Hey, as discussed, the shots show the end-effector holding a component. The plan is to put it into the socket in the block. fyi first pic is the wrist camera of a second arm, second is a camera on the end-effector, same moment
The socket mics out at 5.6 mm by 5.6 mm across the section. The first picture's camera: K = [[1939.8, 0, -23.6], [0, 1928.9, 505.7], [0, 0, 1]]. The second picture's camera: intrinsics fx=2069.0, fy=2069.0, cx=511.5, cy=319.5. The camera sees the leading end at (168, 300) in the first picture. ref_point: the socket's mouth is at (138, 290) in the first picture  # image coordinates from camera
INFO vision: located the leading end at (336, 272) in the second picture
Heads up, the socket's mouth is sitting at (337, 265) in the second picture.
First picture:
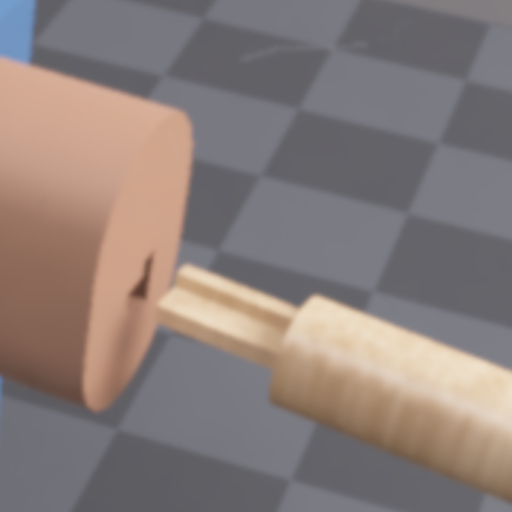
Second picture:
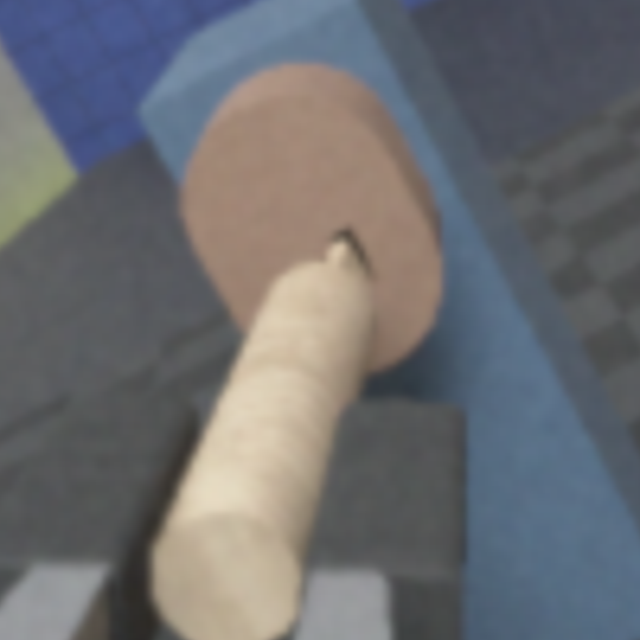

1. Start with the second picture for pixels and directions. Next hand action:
Swing the component's back end 3° to the right and 3° nearer to the camera, pivoting on its leading end. Then guide it straight in.

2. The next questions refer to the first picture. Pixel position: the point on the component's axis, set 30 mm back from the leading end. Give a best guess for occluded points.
(487, 429)

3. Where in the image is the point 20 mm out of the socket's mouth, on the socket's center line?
(351, 362)

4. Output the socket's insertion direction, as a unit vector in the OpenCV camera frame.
[-0.89, -0.34, 0.31]

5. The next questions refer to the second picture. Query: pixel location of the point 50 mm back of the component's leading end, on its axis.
(257, 495)

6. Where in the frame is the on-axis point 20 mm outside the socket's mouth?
(326, 326)

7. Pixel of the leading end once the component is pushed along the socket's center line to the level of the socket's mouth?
(338, 264)

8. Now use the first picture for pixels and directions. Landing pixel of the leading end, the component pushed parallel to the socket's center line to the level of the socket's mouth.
(138, 290)
